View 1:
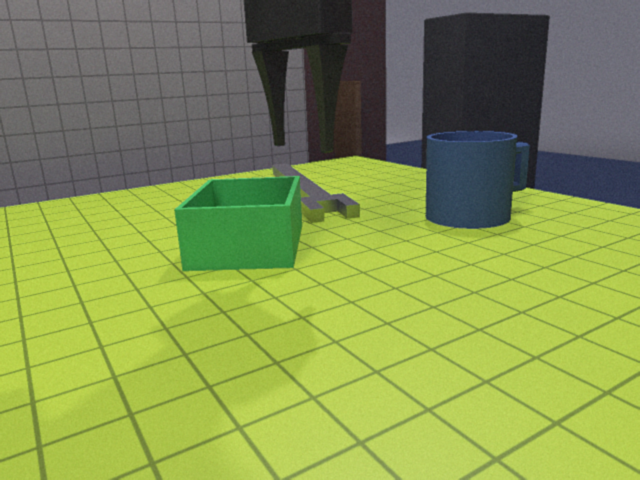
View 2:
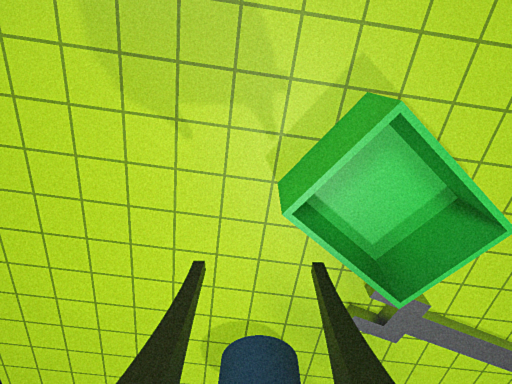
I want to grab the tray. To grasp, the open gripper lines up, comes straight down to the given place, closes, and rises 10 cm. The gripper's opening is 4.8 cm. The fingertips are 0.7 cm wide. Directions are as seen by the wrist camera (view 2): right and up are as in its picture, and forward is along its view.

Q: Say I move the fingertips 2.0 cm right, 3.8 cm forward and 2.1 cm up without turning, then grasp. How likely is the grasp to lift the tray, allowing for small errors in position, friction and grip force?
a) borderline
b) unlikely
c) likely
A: a

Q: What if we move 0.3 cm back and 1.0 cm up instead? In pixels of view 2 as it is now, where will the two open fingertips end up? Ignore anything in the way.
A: (204, 243) and (312, 245)

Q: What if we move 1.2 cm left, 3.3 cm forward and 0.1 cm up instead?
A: (195, 248) and (279, 250)

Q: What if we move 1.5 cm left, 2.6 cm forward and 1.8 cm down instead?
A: (186, 286) and (274, 287)

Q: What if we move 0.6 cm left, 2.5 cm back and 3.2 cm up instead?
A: (176, 195) and (309, 197)

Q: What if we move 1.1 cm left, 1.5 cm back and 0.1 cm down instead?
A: (171, 276) and (291, 278)

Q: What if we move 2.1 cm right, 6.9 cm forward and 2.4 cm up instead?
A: (253, 205) and (322, 206)

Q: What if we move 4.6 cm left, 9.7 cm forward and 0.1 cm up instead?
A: (170, 232) and (230, 233)

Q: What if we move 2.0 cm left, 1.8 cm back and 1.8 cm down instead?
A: (145, 324) and (268, 326)
